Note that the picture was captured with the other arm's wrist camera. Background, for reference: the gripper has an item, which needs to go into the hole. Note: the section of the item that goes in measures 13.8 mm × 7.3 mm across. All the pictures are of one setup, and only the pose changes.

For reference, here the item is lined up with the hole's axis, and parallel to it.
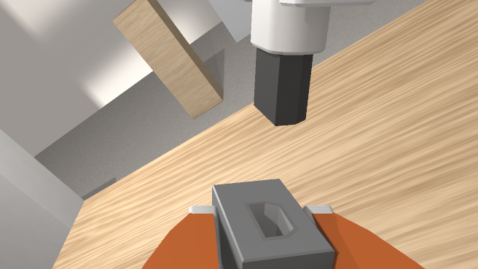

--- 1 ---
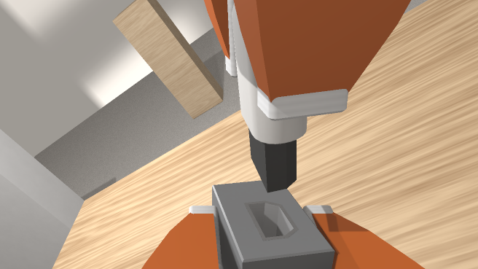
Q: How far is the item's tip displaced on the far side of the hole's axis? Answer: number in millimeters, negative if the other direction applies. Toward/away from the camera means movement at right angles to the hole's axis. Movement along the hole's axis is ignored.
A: 1.6
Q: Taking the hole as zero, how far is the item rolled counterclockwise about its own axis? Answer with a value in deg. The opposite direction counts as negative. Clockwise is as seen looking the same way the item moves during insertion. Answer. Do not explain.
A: -2
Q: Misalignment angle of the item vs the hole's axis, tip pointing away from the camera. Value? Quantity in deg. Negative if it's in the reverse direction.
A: 12
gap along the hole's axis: 12.1 mm
